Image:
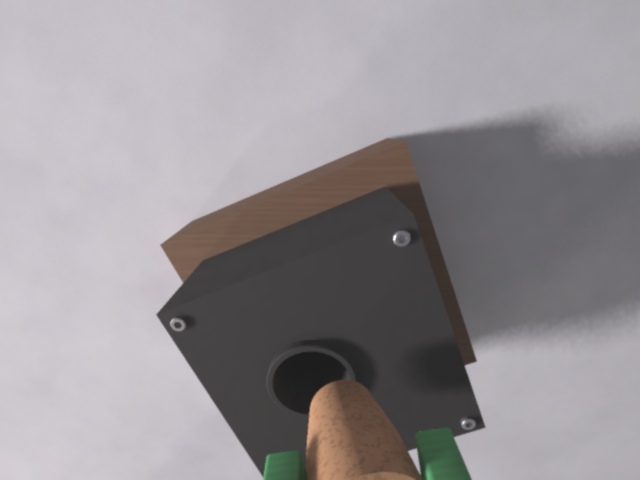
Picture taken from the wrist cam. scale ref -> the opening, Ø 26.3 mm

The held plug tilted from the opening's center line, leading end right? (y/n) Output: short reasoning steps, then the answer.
Leading end at [341, 408]
20 mm back along its center line: [357, 464]
If it were straight, that would be at [346, 471]
The difference has a component of 10.6 px right
At about 3.99 px/mm, that's 10.6 / 3.99 = 2.7 mm
Its rear end leans asin(2.7 / 20) = 8° that way, so its leading end points left
So: no
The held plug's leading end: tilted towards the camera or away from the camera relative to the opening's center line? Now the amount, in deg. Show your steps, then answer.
Leading end at [341, 408]
20 mm back along its center line: [357, 464]
If it were straight, that would be at [346, 471]
The difference has a component of 5.6 px towards the camera
At about 2.9 px/mm, that's 5.6 / 2.9 = 1.9 mm
Its rear end leans asin(1.9 / 20) = 5° that way, so its leading end points away from the camera
So: away, 5°
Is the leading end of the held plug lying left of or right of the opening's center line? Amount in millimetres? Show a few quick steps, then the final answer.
Leading end at [341, 408], opening at [311, 384]
Gap along the axis ≈ 10.0 mm
Pushed straight in, it lands at [339, 384]
Its miss has a component of 28.4 px right
Scale that way ≈ 2.98 px/mm
Offset = 28.4 / 2.98 = 9.5 mm
So: right, 9.5 mm
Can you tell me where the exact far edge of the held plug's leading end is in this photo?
[342, 434]
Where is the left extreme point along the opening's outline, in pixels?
[272, 385]
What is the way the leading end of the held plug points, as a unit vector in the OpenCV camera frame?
[-0.13, -0.23, 0.97]
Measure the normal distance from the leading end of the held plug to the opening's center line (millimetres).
9.5 mm
